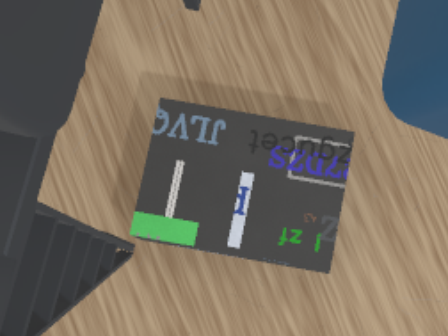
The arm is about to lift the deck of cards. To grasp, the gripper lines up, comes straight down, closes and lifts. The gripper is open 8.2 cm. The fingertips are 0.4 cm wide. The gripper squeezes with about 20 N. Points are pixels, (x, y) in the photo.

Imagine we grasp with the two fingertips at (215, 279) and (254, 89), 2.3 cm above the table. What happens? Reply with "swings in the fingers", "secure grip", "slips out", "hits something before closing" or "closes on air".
closes on air
